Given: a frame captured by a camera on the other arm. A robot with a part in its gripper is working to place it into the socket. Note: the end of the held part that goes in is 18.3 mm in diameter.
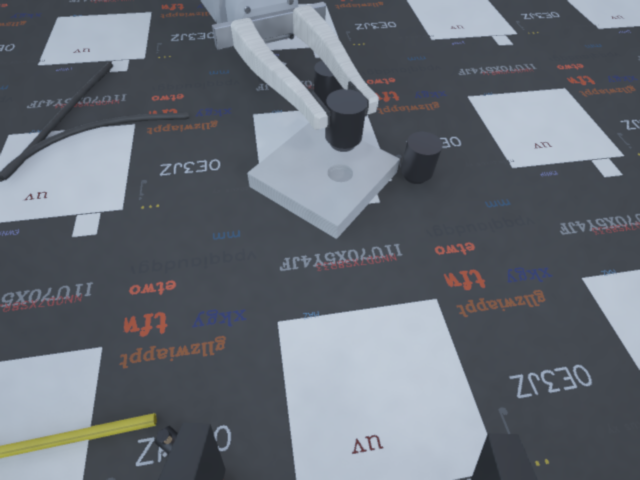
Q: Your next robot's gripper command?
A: It's lined up and straight, so push it straight in.
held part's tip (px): (342, 143)
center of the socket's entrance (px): (340, 172)
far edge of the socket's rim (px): (341, 163)
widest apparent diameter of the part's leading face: 26 px
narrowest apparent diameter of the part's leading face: 17 px
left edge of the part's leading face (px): (329, 142)
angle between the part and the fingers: 90 deg
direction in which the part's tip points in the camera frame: [-0.03, 0.59, 0.81]
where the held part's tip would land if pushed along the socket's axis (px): (340, 172)
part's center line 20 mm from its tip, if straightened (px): (345, 117)
